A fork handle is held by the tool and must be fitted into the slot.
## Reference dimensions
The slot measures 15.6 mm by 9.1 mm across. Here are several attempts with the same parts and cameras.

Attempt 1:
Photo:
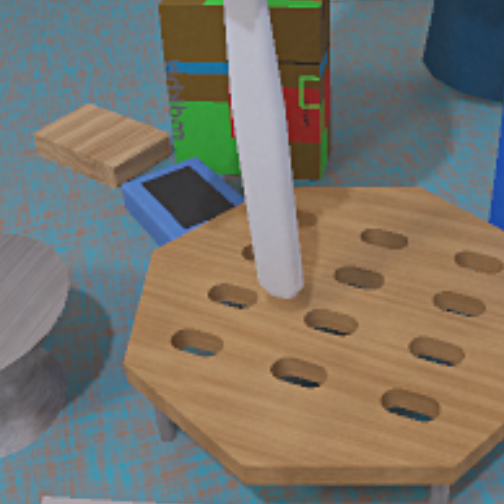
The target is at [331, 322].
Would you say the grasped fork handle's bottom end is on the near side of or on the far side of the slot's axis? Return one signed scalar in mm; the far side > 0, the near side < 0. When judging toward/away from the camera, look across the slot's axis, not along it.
+3.0

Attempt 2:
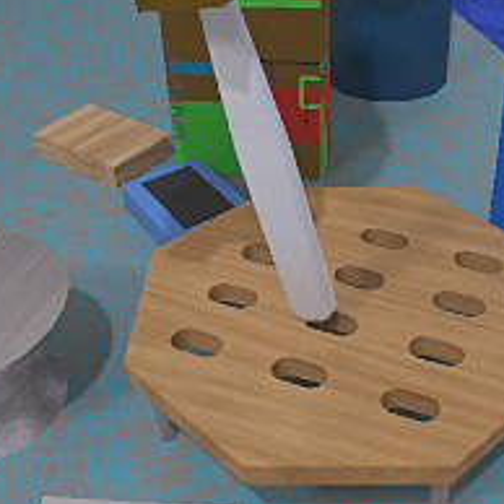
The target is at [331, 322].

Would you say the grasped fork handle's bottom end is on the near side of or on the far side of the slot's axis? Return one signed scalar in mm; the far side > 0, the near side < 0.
+1.7

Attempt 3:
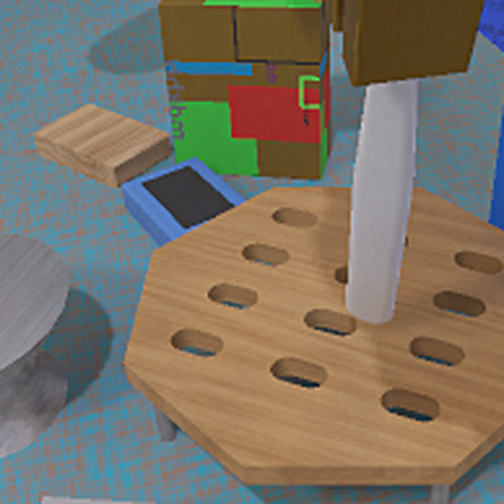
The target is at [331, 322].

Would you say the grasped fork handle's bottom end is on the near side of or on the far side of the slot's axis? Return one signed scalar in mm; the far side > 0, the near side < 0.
-4.2

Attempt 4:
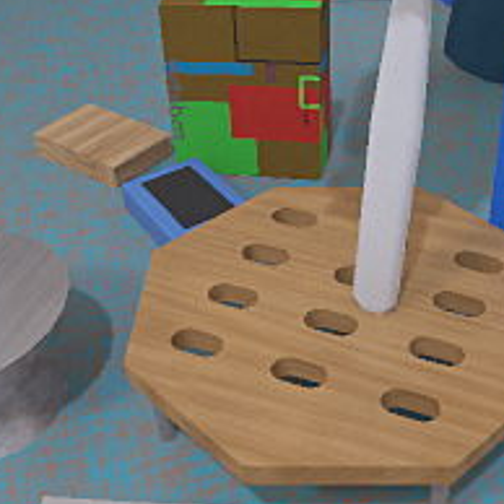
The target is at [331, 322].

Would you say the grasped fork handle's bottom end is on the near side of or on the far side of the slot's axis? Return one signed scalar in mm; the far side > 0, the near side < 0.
+5.9

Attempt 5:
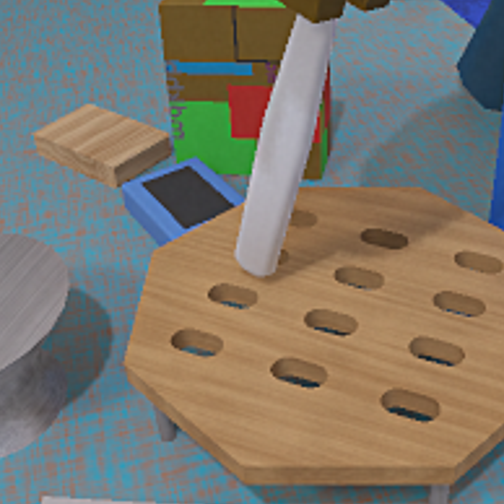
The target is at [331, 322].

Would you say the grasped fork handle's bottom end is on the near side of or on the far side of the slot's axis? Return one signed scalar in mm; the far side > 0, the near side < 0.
+20.7

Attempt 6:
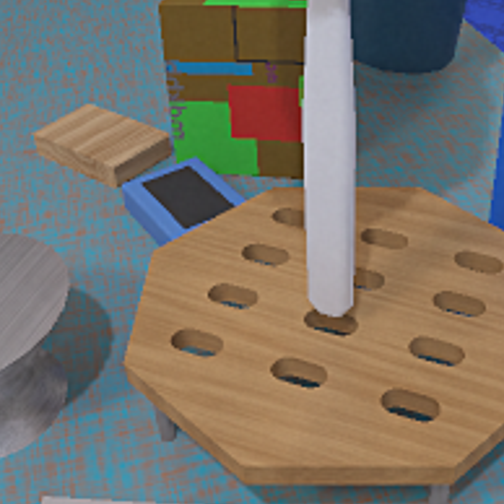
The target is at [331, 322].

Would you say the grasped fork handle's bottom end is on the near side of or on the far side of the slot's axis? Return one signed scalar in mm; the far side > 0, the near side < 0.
0.0

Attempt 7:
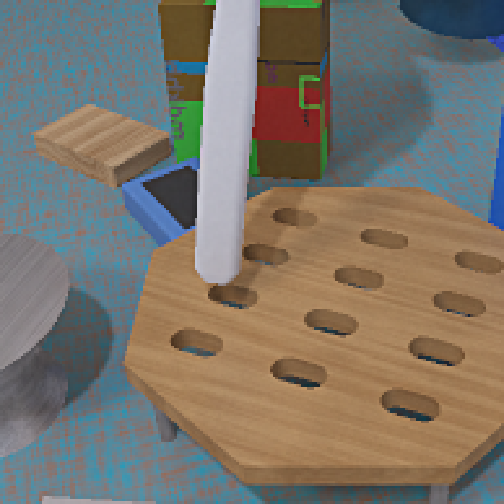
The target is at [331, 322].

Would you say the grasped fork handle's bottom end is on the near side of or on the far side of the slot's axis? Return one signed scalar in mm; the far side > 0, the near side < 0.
+12.1

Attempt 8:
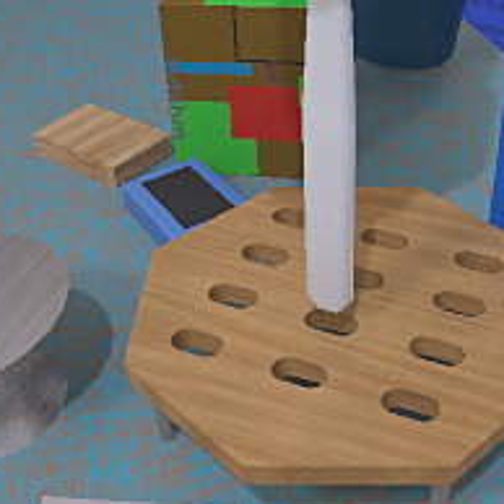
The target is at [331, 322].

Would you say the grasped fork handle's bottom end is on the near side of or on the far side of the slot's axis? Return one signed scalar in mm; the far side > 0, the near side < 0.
-0.5
